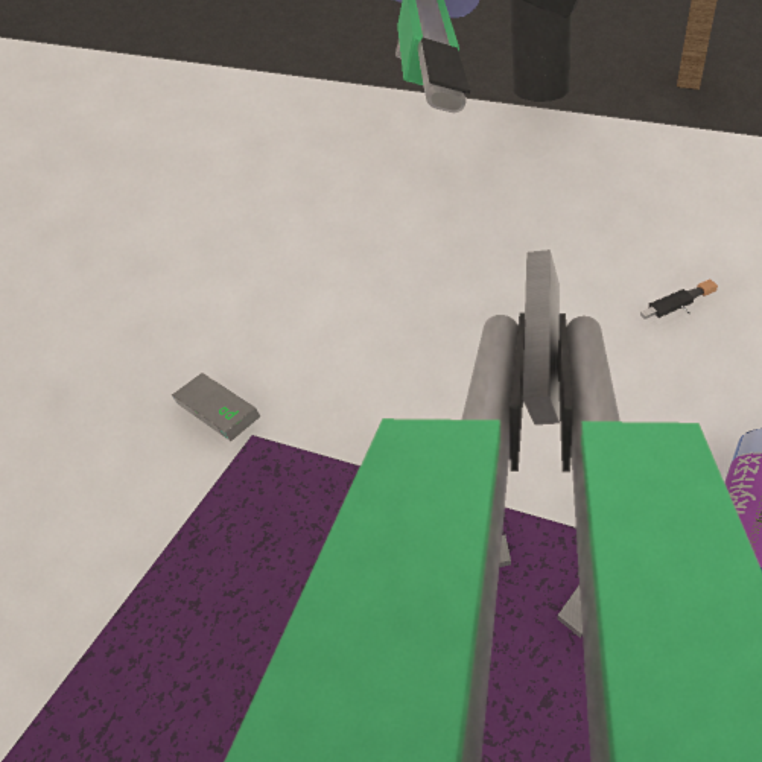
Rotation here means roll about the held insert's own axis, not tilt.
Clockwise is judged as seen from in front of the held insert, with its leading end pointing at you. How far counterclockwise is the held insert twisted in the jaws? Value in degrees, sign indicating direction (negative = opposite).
-11.0
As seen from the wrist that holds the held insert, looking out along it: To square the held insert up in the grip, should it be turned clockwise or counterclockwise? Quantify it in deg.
clockwise, 11.0°
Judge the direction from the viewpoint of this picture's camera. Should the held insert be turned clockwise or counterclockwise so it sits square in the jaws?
clockwise
